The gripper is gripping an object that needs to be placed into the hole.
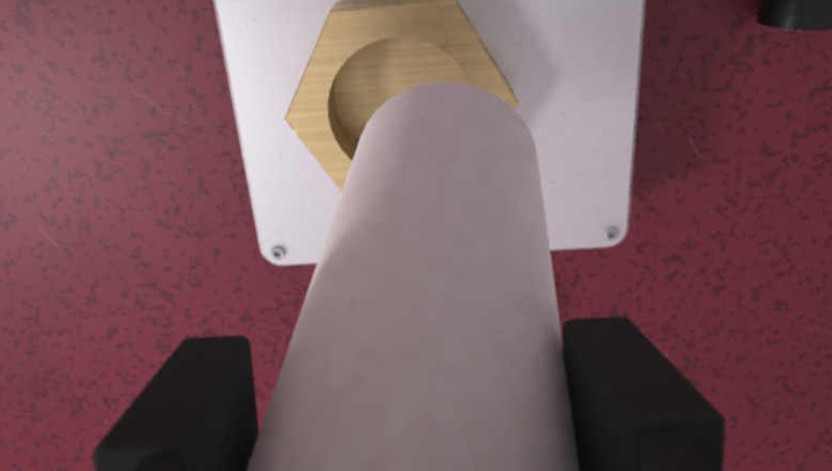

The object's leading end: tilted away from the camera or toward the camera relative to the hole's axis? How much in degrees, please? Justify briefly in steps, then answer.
If it were straight, the object would be seen about 21° from end-on
It's seen about 29° from end-on
Its back end leans 29 - 21 = 8° away from the camera, so its leading end points toward the camera
Answer: 8° toward
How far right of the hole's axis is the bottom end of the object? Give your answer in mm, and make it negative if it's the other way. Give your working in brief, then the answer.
Leading end at (446, 167), hole at (400, 111)
Gap along the axis ≈ 40.3 mm
Pushed straight in, it lands at (440, 108)
Its miss has a component of 40.1 px right
Scale that way ≈ 4.0 px/mm
Offset = 40.1 / 4.0 = 10.0 mm
Answer: 10.0
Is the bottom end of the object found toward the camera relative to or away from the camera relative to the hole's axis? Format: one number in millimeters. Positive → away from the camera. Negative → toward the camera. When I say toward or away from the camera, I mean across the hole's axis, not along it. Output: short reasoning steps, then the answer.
Leading end at (446, 167), hole at (400, 111)
Gap along the axis ≈ 40.3 mm
Pushed straight in, it lands at (440, 108)
Its miss has a component of 3.2 px toward the camera
Scale that way ≈ 3.88 px/mm
Offset = 3.2 / 3.88 = 0.8 mm
Answer: -0.8
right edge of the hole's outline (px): (474, 111)
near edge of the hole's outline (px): (399, 37)
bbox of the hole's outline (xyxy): [327, 37, 473, 179]
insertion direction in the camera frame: [0.01, -0.43, 0.90]
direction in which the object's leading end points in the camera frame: [0.09, -0.54, 0.83]
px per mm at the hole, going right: 4.0
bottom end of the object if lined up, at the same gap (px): (395, 171)
